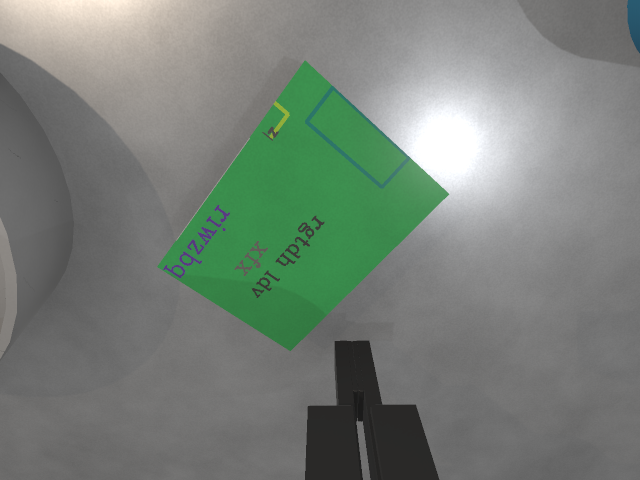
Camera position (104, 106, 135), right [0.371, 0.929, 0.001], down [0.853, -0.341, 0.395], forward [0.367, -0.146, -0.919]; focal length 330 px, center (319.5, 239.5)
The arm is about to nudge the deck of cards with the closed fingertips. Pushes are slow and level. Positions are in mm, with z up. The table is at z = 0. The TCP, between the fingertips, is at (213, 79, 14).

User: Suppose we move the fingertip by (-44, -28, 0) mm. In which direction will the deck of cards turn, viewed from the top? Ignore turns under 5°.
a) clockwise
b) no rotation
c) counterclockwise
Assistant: a

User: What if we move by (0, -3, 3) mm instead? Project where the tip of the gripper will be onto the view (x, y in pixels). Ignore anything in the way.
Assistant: (345, 360)

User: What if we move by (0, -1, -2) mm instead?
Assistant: (349, 352)
